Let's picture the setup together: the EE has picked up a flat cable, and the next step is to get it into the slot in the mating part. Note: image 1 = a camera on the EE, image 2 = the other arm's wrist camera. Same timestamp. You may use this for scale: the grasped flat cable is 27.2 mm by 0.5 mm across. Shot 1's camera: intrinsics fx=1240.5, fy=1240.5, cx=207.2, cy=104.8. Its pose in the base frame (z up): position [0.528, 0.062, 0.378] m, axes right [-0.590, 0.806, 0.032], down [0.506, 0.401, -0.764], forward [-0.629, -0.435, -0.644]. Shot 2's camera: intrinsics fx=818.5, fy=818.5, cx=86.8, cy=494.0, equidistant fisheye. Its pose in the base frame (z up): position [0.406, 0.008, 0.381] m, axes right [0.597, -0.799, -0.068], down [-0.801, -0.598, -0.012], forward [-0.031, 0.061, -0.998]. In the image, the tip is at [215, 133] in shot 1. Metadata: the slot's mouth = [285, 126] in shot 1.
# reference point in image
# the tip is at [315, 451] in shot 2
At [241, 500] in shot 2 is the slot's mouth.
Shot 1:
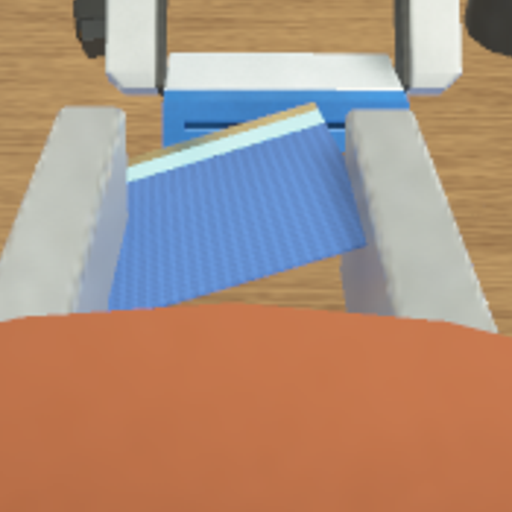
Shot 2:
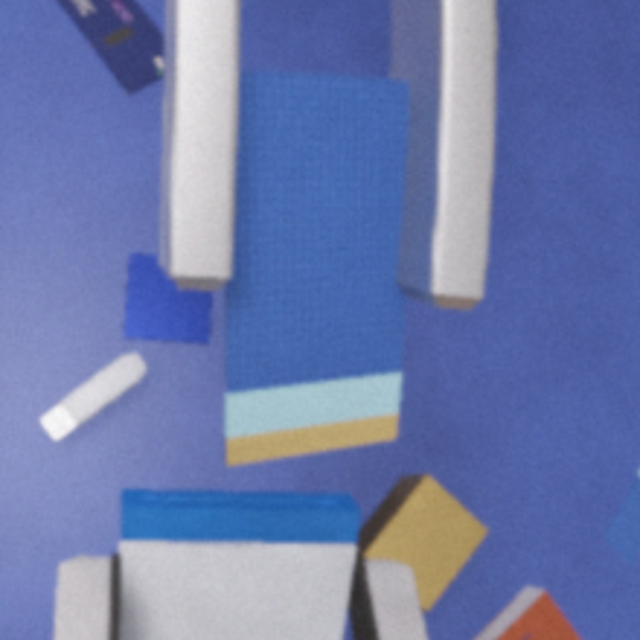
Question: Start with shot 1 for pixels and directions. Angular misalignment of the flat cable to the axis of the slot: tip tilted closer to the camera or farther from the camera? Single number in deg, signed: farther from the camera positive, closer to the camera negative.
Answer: 4
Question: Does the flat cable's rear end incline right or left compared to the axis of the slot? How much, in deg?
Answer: right, 4 degrees
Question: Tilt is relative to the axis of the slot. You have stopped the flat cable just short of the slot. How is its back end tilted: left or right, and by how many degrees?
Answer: Right, 4°
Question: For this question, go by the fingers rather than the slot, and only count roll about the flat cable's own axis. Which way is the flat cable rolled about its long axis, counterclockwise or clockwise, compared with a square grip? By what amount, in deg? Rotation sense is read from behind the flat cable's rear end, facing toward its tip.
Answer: counterclockwise, 17 degrees
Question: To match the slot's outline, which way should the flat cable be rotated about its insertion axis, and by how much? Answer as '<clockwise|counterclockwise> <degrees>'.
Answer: clockwise 17
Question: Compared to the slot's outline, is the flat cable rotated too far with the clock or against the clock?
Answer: against
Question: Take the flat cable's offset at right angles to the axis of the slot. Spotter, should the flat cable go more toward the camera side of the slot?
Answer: No
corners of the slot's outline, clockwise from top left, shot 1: [187, 123], [383, 123], [383, 129], [187, 129]
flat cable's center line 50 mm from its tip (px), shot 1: [246, 278]
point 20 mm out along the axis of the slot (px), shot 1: [293, 181]
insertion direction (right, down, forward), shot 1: [0.01, -0.32, 0.95]
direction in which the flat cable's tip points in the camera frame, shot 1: [-0.05, -0.25, 0.97]
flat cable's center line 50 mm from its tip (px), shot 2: [319, 77]
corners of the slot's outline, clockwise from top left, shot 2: [146, 497], [331, 500], [333, 503], [146, 499]
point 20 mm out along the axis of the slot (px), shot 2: [250, 361]
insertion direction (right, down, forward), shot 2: [-0.01, 0.94, 0.35]
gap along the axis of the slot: 8.1 mm
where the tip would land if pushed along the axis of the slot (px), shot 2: [309, 506]
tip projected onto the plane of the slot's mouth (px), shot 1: [215, 113]
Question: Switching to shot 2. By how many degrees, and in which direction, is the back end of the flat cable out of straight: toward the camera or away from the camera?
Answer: 5°, toward the camera
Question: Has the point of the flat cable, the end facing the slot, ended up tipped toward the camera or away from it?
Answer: Away from it
